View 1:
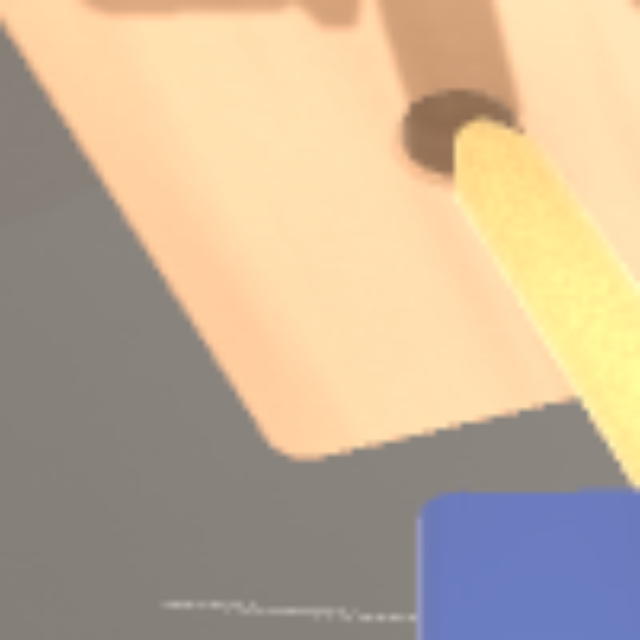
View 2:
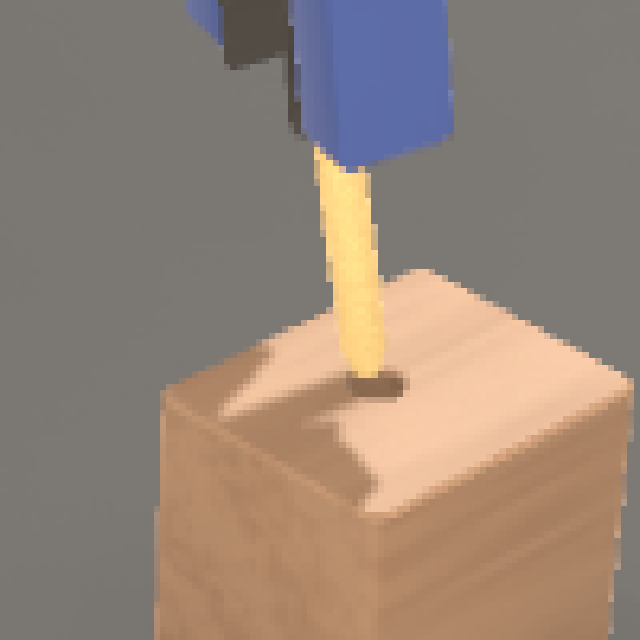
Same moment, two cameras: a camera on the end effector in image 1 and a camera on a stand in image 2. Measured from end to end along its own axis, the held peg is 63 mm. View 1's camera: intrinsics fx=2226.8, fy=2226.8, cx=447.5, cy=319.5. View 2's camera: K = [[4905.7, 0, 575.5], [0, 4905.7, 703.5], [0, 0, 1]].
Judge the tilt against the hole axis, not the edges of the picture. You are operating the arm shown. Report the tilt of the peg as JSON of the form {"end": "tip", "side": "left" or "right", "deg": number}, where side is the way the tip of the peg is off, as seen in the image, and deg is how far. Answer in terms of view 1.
{"end": "tip", "side": "left", "deg": 22.8}
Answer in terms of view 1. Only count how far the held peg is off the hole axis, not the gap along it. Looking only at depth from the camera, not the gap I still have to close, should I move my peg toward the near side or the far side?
Toward the far side.
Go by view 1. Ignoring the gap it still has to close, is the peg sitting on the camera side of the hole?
Yes
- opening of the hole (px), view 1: (457, 140)
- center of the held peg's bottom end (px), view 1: (476, 137)
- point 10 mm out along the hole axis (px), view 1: (460, 279)
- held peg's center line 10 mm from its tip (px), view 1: (559, 265)
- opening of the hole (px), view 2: (377, 383)
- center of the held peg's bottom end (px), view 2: (367, 375)
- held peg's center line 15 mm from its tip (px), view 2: (350, 239)
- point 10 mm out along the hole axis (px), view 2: (382, 303)
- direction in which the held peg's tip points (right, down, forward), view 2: [0.11, 0.96, 0.26]
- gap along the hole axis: 0.6 mm
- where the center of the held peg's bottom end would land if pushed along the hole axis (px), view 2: (367, 380)
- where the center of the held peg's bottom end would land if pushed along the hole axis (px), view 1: (476, 129)
